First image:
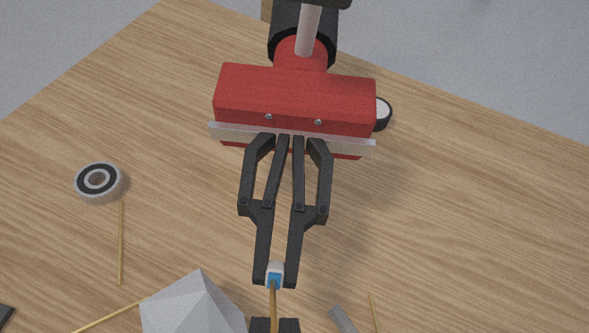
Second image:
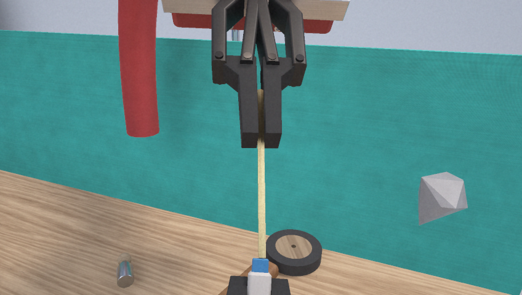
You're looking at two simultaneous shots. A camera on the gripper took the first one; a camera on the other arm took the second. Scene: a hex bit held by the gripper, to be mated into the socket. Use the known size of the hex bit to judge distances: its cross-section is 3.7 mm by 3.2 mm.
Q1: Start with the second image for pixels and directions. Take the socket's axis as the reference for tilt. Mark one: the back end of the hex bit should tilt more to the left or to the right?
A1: right
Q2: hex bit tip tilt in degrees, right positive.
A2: 4.0
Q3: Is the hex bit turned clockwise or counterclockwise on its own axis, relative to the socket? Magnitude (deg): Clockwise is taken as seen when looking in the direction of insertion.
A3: Can't tell exactly from this view: probably between 23.0° clockwise and 13.0° counterclockwise. I'd look again from closer, or from another side.
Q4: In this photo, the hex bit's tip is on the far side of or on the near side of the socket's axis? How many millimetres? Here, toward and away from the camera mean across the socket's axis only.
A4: near side, 0.5 mm
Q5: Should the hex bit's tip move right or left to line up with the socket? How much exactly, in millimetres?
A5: left, 0.7 mm
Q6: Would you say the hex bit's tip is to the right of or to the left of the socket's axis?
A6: right
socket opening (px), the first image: (273, 282)
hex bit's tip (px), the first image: (272, 281)
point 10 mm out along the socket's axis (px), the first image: (272, 289)
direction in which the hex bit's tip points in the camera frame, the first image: [-0.06, -0.08, 1.00]
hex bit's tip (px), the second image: (262, 258)
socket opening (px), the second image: (260, 258)
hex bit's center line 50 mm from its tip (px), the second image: (260, 149)
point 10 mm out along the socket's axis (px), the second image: (261, 235)
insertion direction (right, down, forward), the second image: [-0.06, 0.96, -0.29]
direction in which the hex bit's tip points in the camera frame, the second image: [0.01, 0.95, -0.30]
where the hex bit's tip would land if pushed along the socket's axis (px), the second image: (262, 258)
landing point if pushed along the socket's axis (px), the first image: (272, 281)
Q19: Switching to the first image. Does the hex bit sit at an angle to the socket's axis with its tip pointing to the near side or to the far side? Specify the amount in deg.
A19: near side, 0.6°
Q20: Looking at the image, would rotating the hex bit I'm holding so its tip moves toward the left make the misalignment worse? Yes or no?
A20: Yes
